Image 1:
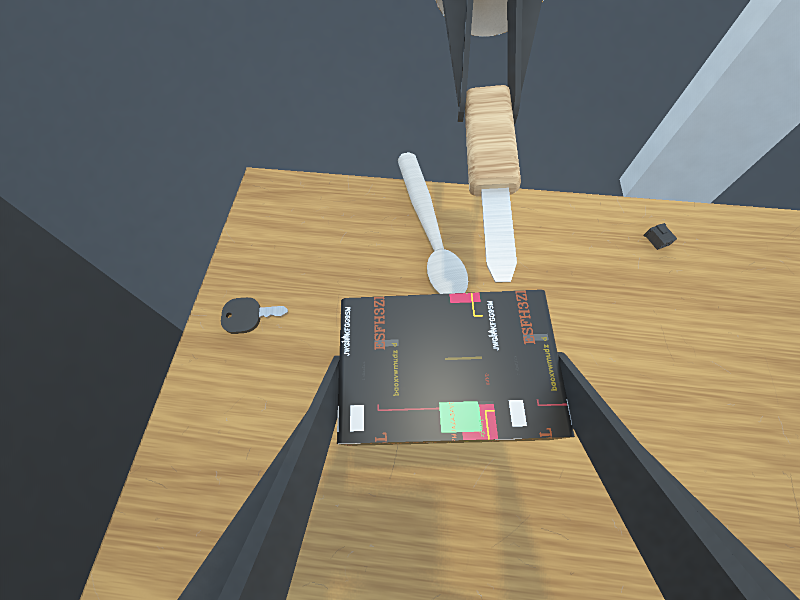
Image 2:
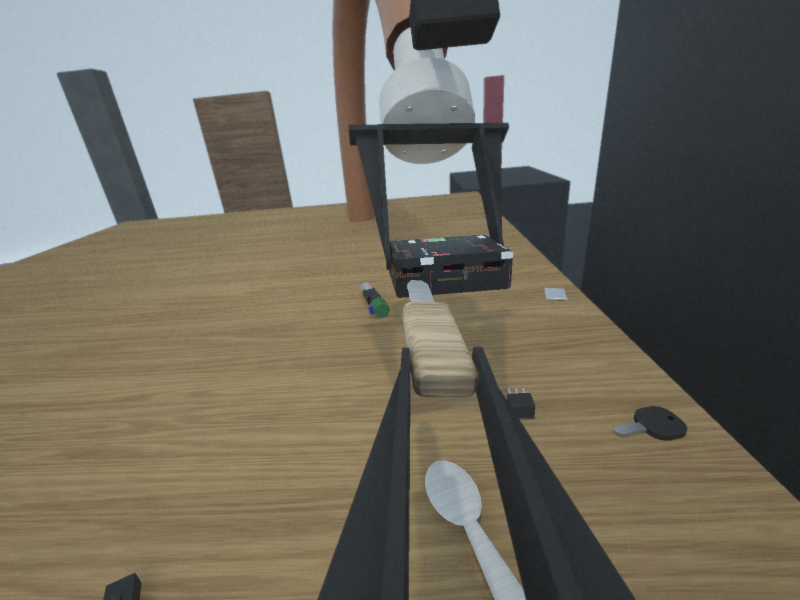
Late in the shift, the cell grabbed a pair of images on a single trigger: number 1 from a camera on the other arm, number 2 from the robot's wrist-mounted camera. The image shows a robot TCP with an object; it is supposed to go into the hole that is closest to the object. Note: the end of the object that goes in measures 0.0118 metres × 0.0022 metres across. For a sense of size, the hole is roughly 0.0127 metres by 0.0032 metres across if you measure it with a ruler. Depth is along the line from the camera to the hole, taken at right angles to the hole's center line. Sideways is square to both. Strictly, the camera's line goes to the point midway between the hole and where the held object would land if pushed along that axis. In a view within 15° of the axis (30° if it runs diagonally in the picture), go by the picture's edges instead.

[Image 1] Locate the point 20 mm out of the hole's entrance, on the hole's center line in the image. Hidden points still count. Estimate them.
(501,253)

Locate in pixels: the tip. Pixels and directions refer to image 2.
(416,281)

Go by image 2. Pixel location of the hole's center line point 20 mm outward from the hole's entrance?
(418,281)

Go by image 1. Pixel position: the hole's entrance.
(509,299)

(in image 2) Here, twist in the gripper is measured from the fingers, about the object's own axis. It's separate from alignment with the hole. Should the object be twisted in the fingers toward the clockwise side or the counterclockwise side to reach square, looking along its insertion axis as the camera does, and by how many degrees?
the counterclockwise side, 5.0 degrees

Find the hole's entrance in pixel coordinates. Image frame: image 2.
(413,270)

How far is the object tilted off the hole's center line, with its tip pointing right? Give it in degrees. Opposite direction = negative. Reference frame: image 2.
3.5

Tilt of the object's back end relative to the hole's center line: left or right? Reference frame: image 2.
left

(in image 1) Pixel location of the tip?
(503,282)

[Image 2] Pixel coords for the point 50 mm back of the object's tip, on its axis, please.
(426,315)

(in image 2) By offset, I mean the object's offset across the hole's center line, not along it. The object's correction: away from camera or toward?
Toward the camera.

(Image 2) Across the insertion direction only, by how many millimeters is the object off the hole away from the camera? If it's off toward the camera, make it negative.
+3.5 mm

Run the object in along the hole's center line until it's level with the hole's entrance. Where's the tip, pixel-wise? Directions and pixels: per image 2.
(413,276)

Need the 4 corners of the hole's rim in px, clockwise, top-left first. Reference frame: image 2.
(402,269), (423,267), (423,272), (403,274)

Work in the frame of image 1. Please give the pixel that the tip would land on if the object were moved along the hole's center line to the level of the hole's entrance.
(506,303)

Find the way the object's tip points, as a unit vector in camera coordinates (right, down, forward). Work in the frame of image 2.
[-0.04, -0.36, 0.93]

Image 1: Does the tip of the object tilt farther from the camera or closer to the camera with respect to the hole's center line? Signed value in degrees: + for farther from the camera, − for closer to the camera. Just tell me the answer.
-1.4
